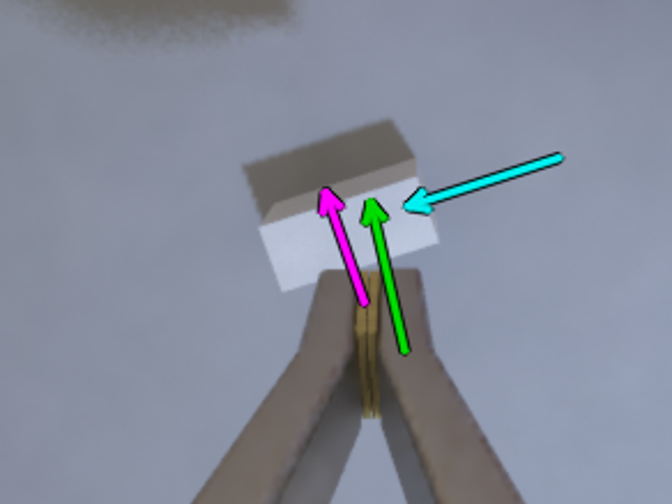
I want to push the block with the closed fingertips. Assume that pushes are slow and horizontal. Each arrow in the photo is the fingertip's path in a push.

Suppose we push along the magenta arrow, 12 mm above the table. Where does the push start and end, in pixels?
From (364, 303) to (325, 192)

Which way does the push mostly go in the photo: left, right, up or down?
up

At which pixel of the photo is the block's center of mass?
(352, 222)

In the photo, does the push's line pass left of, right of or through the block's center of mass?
Left of it

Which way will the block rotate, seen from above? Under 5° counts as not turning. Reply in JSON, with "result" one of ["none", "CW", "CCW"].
{"result": "CW"}
